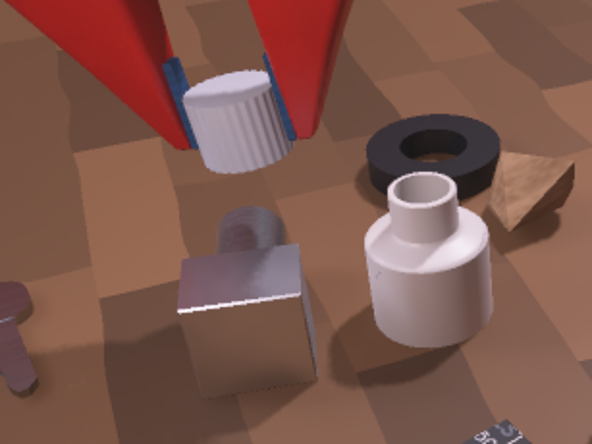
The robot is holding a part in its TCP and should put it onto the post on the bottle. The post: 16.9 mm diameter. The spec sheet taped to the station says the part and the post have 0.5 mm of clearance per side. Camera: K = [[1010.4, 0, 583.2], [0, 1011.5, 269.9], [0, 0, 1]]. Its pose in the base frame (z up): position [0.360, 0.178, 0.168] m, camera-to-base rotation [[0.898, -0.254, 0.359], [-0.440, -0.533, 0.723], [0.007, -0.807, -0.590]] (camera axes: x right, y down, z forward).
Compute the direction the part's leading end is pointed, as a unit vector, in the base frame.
[0.09, -0.10, -0.99]

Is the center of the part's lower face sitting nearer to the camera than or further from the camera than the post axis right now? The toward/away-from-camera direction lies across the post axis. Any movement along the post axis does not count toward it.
Further

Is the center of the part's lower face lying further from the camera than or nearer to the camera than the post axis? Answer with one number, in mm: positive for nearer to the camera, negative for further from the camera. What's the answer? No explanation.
-19.5

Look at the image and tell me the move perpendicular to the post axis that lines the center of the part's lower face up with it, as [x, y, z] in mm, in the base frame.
[35.2, -26.3, 0.0]

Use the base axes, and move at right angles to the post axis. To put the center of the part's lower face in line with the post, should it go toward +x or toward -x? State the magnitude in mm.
35.2 mm +x

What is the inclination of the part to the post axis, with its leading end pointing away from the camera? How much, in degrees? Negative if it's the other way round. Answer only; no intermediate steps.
-4.7

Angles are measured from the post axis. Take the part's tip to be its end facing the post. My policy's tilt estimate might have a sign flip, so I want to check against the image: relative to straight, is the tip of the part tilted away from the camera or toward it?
The tip is tilted toward the camera.

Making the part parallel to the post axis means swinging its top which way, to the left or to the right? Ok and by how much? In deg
6.0° right

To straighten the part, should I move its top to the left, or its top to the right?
Top to the right

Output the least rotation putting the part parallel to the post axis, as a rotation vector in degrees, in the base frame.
[6, 5, 0]

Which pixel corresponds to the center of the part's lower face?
(250, 152)

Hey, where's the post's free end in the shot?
(421, 188)

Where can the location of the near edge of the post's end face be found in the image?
(426, 206)

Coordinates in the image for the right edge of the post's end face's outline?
(455, 184)

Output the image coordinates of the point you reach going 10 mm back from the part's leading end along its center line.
(238, 115)

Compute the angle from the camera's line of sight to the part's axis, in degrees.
67.2

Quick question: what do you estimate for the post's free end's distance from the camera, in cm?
25.2 cm

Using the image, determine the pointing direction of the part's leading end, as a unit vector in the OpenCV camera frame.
[0.12, 0.83, 0.54]

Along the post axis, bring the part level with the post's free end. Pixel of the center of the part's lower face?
(254, 170)

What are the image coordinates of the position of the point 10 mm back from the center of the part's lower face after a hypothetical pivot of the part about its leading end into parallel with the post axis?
(242, 116)
